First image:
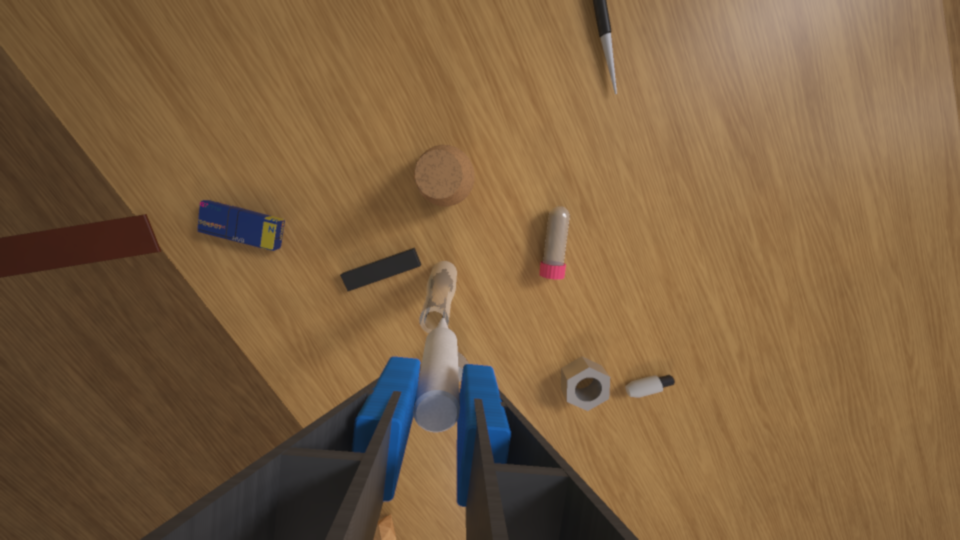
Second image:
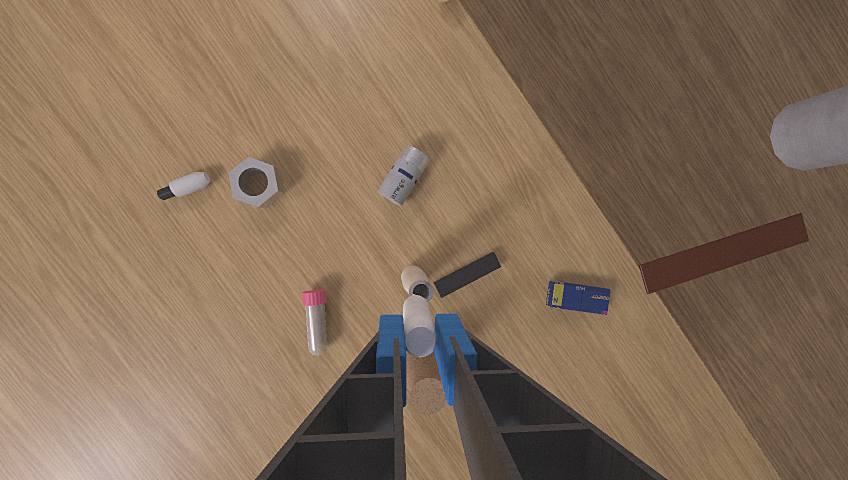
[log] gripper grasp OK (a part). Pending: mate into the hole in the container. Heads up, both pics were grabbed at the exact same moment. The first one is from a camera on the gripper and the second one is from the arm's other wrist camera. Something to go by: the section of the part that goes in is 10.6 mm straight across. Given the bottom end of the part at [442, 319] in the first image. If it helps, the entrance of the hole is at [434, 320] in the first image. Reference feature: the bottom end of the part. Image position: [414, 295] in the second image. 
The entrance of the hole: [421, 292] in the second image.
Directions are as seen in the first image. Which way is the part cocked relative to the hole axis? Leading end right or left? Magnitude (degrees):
left, 1.5°

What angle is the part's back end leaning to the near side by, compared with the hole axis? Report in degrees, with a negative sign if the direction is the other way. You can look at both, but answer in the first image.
4.1

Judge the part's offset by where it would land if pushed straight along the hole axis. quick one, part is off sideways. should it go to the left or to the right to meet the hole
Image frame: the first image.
to the left

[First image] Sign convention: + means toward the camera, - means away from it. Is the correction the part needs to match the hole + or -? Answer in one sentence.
The correction is -.

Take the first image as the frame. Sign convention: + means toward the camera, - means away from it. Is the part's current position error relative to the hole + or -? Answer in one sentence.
The error is +.
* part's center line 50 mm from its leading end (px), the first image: [440, 358]
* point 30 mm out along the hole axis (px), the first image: [428, 345]
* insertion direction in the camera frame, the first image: [-0.04, -0.25, 0.97]
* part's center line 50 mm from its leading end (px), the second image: [416, 316]
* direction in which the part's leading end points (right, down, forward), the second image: [-0.06, -0.07, 1.00]
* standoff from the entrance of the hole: 2 mm
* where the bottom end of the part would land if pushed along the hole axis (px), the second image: [413, 295]
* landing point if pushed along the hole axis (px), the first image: [443, 318]
